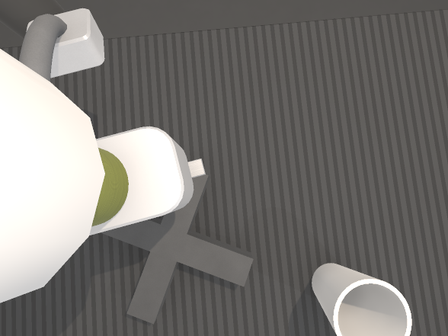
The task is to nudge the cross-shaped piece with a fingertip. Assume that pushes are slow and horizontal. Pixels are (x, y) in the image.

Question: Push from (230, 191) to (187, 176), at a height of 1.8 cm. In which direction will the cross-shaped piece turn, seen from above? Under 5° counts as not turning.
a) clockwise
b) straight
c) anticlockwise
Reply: c

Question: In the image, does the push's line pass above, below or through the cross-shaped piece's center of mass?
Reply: Above it

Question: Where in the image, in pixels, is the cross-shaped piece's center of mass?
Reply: (171, 240)

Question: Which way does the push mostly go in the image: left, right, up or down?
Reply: left
